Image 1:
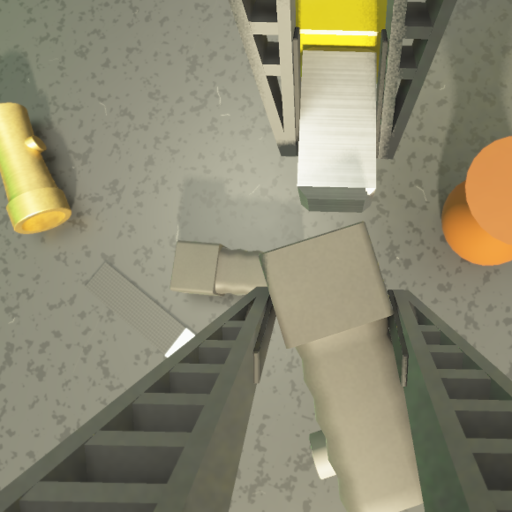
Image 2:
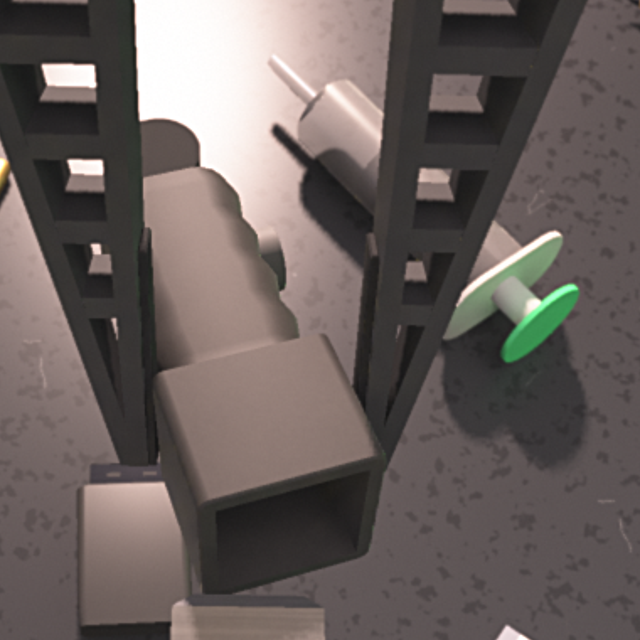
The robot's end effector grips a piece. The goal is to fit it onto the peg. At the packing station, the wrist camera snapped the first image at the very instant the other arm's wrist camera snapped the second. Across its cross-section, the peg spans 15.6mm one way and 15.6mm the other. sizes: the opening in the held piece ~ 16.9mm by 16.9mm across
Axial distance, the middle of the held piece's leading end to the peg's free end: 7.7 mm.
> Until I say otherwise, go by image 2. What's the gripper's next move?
Tilt the piece's back end 19.1 degrees right and 9.1 degrees toward the camera, pivoting on its leading end. Shift the piece 4.6 mm left and 4.2 mm away from the camera. Then guide it straight on.
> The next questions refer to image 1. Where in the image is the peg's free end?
x=335, y=205
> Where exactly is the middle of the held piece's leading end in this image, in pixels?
x=312, y=237
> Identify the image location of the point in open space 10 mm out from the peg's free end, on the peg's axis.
x=334, y=252
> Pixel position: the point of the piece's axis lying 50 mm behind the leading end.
x=389, y=484
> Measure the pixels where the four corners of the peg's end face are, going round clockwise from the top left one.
x=307, y=198, x=365, y=199, x=361, y=212, x=309, y=211
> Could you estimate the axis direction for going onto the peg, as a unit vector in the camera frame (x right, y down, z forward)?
[0.02, -0.97, 0.24]
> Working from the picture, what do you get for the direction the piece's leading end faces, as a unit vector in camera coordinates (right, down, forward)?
[-0.30, -0.95, 0.07]
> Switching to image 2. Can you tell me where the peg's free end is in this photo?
x=248, y=612
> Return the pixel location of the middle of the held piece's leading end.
x=291, y=533
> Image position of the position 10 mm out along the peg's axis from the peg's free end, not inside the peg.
x=249, y=528
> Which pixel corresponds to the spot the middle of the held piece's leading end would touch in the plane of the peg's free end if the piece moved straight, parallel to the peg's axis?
x=290, y=600
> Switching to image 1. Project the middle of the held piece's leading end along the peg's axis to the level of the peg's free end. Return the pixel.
x=313, y=200
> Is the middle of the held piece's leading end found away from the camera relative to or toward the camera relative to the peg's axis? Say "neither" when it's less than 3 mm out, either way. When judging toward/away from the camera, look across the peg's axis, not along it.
Toward
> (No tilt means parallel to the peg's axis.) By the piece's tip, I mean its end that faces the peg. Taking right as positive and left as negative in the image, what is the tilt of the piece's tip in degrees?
-19.0°
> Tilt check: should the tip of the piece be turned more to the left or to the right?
right
